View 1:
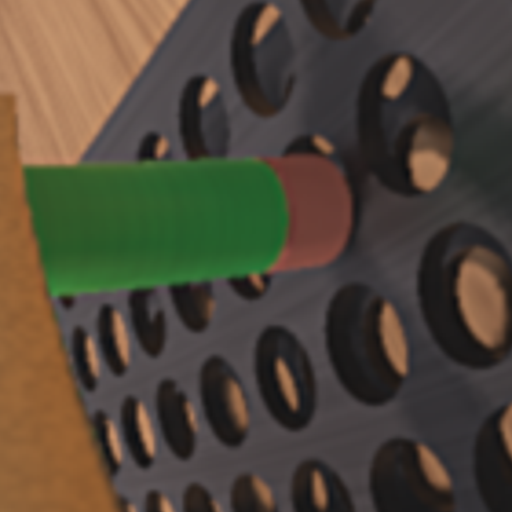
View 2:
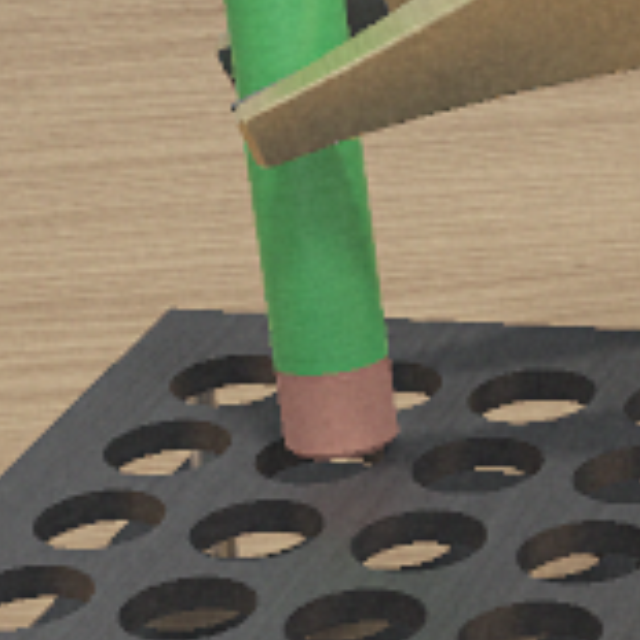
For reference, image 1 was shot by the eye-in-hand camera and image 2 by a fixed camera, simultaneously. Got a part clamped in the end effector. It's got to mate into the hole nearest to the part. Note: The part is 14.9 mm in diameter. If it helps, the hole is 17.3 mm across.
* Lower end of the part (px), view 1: (319, 209)
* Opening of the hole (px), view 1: (311, 196)
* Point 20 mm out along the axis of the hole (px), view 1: (185, 220)
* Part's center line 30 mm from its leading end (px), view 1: (124, 225)
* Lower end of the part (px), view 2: (342, 444)
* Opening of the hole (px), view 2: (319, 455)
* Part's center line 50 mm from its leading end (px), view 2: (291, 58)
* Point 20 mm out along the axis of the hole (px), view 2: (301, 312)
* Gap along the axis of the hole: 1 mm
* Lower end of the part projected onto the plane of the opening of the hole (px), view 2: (343, 450)
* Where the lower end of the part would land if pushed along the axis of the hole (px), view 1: (324, 208)
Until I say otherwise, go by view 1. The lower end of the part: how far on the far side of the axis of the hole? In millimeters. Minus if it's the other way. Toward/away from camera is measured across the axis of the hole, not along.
-2
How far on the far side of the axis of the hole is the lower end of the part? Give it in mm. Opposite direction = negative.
-2
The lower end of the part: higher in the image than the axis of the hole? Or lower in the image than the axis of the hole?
Lower
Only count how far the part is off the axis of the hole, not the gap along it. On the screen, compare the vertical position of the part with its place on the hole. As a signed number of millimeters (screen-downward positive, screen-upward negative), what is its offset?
+2 mm
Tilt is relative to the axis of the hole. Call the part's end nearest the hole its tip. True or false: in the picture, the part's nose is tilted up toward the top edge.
False
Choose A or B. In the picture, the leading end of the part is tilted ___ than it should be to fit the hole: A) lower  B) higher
A
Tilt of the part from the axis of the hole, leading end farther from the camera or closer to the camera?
Farther
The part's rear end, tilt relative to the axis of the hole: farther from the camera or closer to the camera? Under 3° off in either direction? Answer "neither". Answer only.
Closer
